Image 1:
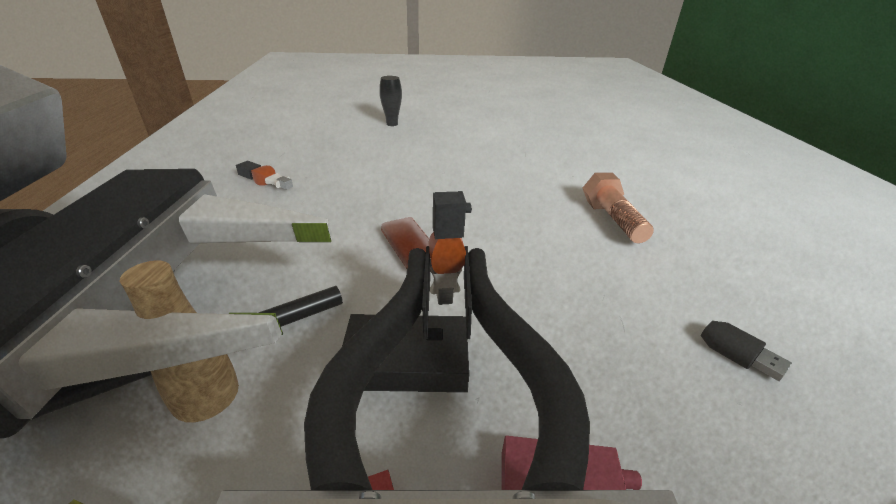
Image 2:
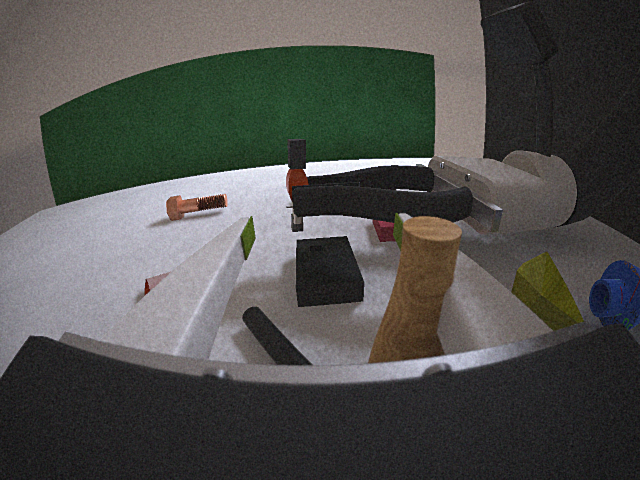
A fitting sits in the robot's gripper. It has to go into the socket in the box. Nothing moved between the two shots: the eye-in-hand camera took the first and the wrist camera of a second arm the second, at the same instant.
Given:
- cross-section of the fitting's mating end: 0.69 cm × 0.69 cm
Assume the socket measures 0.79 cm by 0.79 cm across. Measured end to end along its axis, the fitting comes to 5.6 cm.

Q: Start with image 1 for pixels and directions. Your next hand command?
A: Swing the fitting's upper end 3.8° further from the camera, pivoting on its tip. Turn it 8.5° clockwise, as seen from its upper end. Move the fitting 4 mm to the left and 11 mm nearer to the camera. Then slide it straight in.

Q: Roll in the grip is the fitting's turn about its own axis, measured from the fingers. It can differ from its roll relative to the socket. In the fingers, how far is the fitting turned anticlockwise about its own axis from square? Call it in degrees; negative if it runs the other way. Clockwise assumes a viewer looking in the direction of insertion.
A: +8.3

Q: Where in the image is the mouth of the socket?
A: (434, 334)

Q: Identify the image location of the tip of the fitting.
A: (444, 299)

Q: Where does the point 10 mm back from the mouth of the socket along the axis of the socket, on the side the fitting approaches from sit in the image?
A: (434, 318)

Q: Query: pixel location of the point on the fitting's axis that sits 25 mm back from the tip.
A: (446, 258)

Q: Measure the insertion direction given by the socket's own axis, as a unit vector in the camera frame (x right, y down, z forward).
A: [-0.03, 0.81, 0.58]

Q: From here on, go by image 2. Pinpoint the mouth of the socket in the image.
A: (316, 248)

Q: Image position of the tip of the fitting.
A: (297, 229)

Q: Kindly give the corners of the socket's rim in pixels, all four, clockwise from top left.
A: (309, 246), (321, 245), (322, 250), (310, 251)

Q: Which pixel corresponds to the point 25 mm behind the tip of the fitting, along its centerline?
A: (296, 191)

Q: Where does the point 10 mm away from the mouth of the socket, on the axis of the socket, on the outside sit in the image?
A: (315, 233)

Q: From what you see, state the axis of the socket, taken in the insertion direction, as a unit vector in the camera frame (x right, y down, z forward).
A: [0.05, 0.90, 0.43]

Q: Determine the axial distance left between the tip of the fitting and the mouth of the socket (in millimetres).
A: 12

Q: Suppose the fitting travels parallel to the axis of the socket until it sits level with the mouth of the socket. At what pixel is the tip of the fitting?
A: (298, 246)

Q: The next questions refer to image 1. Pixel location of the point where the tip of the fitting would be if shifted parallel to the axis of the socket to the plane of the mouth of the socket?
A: (444, 317)

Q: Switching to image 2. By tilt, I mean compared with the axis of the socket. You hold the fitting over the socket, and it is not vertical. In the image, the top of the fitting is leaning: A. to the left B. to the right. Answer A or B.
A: B

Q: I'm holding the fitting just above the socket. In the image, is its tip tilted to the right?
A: No

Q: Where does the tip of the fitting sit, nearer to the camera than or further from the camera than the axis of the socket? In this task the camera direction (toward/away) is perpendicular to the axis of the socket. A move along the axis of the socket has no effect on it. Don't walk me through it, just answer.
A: Further

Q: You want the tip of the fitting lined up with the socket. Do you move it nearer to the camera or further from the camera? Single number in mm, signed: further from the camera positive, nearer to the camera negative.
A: -4
